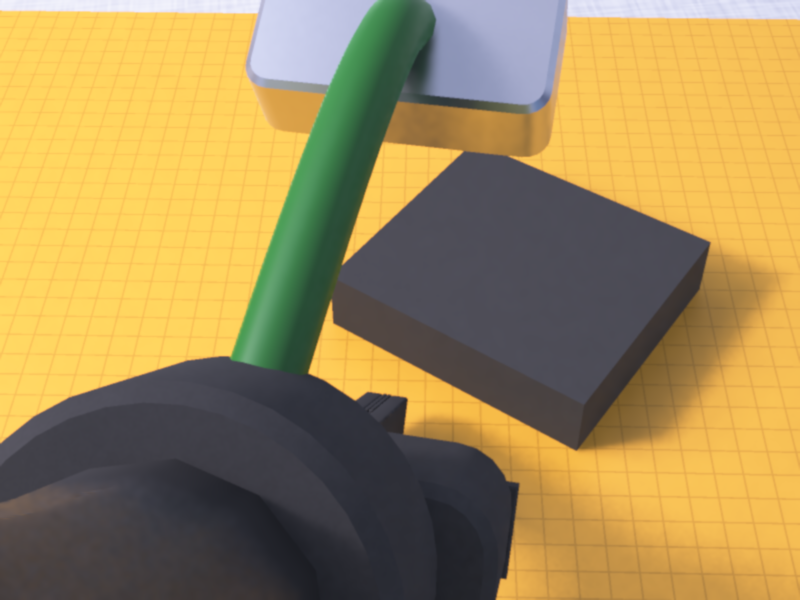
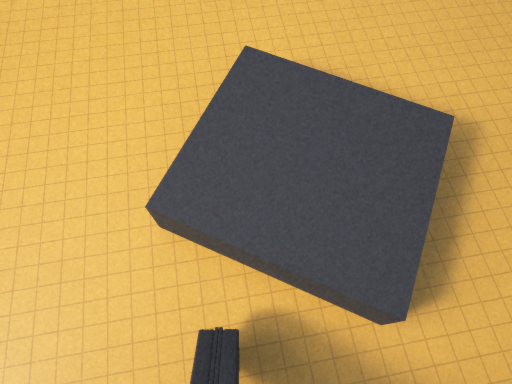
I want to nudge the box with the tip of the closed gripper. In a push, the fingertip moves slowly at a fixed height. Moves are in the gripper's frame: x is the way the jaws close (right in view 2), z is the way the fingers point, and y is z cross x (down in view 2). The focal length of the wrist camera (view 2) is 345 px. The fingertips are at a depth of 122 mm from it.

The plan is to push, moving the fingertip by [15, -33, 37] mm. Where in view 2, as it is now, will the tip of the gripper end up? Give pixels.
[259, 212]

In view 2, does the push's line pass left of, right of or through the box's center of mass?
Left of it

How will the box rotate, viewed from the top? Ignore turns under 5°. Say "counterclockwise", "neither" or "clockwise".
clockwise

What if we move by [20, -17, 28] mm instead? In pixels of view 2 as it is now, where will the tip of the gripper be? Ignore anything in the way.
[271, 258]

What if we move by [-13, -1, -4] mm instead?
[181, 351]
